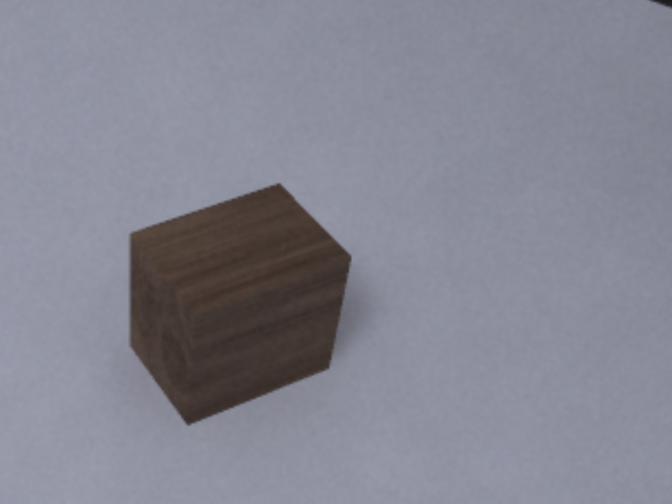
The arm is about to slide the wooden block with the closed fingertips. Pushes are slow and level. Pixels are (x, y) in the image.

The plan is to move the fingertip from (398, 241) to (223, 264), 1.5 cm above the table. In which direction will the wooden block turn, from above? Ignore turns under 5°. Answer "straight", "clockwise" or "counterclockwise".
counterclockwise
